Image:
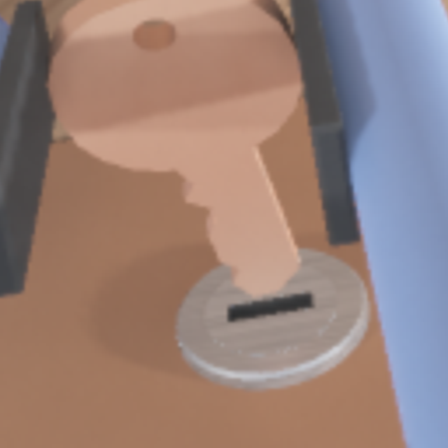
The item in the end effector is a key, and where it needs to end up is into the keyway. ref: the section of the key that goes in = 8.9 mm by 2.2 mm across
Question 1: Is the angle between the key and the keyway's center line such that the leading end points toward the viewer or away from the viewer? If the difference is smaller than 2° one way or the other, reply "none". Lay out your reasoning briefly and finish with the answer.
If it were straight, the key would be seen about 53° from end-on
It's seen about 37° from end-on
Its rear end leans 53 - 37 = 16° toward the viewer, so its leading end points away from the viewer
Answer: Away
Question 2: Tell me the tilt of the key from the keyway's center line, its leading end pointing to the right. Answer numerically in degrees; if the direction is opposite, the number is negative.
+7
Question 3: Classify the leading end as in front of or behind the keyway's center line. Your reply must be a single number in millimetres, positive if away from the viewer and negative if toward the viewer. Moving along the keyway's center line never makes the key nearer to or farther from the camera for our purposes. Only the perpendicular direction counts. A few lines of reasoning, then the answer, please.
Leading end at [265, 285], keyway at [270, 307]
Gap along the axis ≈ 4.8 mm
Pushed straight in, it lands at [273, 321]
Its miss has a component of 14.8 px toward the viewer
Scale that way ≈ 6.02 px/mm
Offset = 14.8 / 6.02 = 2.5 mm
Answer: -2.5
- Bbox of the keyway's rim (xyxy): [227, 291, 314, 322]
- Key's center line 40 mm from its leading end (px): [157, 32]
